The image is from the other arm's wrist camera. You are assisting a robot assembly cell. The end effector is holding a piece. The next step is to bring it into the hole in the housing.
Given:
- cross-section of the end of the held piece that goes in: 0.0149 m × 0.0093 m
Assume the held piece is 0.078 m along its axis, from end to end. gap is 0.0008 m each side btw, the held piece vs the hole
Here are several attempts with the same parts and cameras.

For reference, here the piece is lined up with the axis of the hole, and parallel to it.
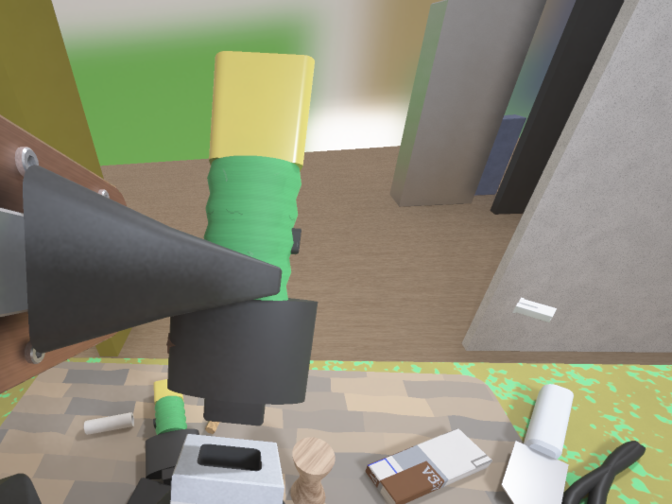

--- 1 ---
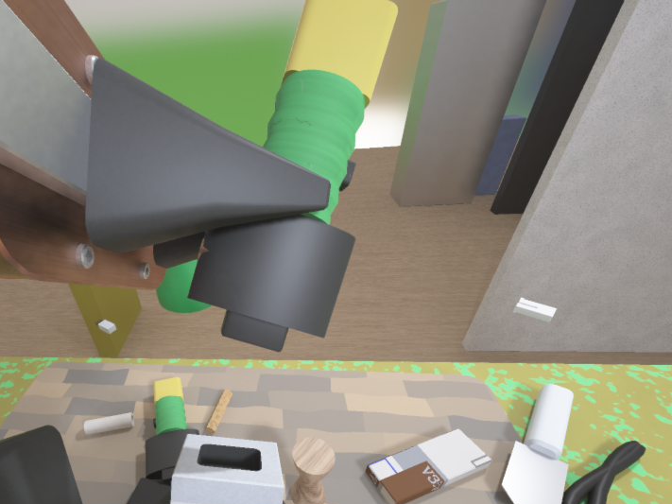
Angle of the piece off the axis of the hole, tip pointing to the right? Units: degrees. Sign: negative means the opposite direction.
-11
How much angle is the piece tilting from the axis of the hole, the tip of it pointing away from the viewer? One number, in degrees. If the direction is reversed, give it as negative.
-8
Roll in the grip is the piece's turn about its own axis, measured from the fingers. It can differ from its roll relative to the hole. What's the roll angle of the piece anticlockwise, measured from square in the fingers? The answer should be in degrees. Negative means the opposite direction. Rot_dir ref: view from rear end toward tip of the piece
10
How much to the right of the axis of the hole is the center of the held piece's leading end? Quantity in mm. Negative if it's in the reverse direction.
2

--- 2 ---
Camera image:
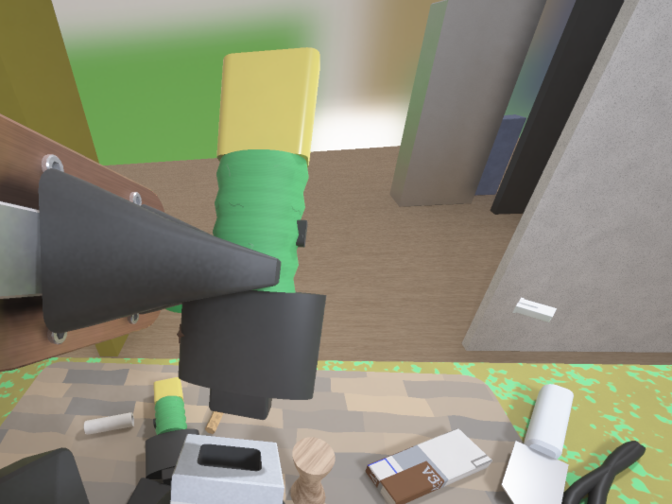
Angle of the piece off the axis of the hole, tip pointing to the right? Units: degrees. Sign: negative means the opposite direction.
0
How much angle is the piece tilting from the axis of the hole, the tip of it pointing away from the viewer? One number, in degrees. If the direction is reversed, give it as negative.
-1
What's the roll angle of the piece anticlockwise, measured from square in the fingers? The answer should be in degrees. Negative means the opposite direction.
0
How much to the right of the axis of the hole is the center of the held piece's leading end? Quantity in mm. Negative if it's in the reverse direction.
2

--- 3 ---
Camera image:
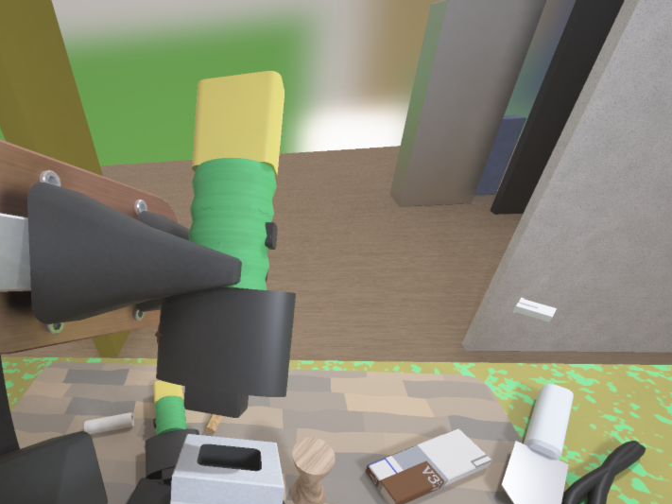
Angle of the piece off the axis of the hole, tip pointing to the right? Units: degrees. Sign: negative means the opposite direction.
0
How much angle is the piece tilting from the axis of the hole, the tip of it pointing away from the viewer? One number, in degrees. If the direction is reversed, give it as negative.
-7
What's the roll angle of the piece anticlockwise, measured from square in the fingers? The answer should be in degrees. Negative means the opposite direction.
8
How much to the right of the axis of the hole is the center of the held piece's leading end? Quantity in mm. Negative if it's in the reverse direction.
-5

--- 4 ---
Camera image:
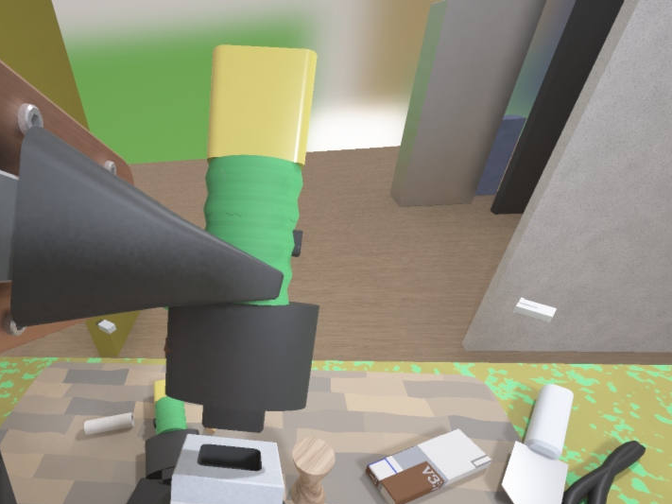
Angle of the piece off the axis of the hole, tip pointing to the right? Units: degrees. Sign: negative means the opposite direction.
0
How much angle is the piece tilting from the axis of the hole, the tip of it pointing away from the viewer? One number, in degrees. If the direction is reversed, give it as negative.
1
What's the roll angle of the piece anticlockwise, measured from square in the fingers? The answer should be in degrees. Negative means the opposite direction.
0
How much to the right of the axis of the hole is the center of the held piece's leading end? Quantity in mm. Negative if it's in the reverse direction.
0

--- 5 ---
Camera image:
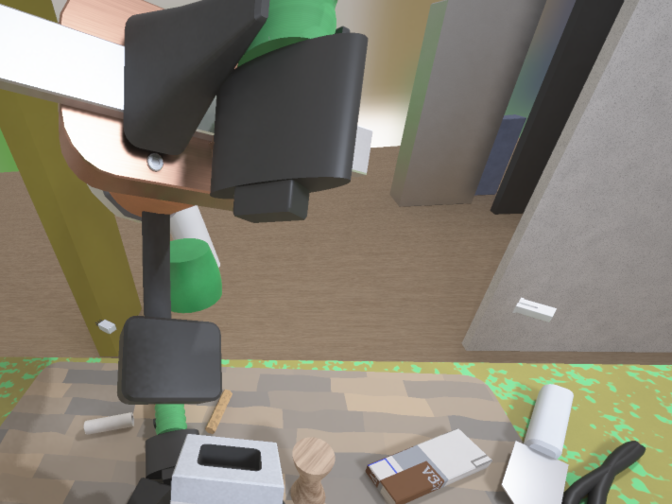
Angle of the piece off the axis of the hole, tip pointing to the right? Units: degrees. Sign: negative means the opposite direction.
0
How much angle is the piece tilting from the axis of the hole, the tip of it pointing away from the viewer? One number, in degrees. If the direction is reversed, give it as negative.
-3
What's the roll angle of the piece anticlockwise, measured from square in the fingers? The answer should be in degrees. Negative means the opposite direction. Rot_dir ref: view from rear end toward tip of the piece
27
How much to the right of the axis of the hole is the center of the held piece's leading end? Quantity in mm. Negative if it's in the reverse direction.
4

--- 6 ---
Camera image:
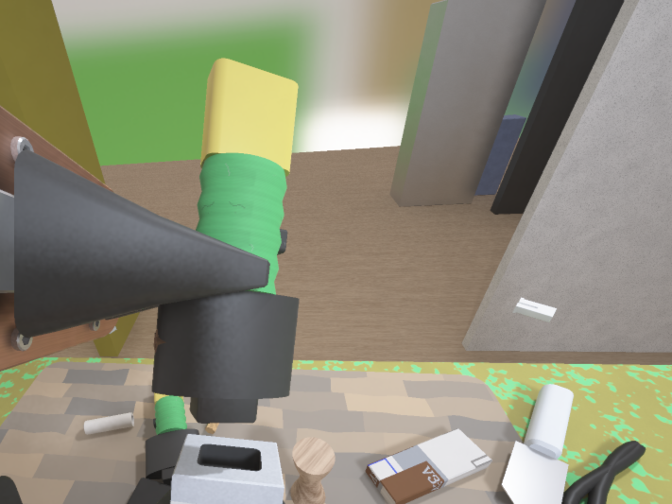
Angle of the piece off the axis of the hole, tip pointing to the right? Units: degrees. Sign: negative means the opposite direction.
-1
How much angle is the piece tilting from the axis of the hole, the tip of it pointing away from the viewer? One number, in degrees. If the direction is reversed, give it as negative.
-8
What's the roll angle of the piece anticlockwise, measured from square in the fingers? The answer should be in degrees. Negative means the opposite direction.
20
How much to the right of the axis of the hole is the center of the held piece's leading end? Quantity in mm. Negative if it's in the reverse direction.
-3

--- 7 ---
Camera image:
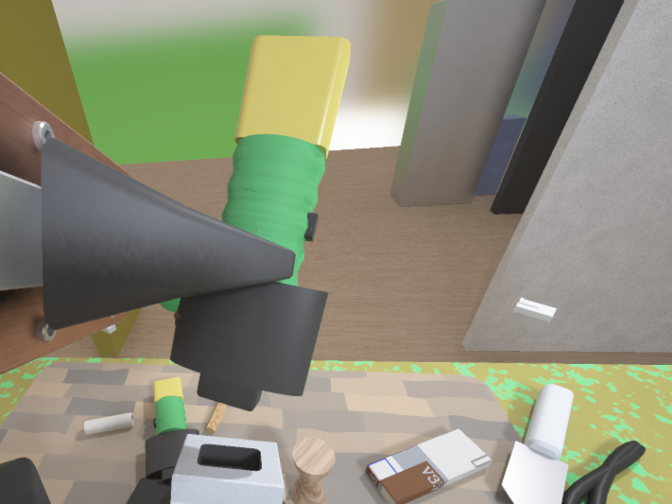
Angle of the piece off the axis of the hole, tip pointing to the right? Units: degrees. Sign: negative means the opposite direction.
-7
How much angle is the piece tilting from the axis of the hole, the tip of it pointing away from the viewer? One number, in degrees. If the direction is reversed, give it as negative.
-1
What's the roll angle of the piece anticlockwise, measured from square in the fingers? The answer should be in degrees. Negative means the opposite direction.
-14
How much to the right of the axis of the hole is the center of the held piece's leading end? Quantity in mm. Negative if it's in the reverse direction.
-2
